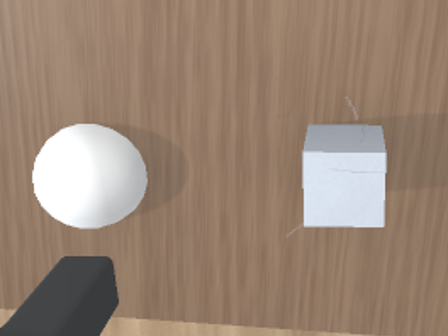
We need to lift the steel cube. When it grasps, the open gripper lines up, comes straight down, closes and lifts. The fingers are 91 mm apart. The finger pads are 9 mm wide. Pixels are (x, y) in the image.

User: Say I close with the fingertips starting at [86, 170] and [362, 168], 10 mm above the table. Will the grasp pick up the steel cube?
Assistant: No
